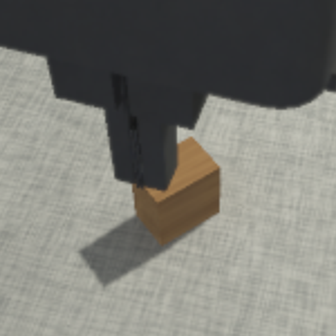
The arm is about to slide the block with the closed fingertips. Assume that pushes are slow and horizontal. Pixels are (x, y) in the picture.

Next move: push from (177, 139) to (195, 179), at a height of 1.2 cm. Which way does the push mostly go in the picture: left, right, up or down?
down

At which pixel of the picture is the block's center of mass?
(176, 191)

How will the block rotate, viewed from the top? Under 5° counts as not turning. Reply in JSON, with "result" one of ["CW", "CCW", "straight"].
{"result": "CW"}
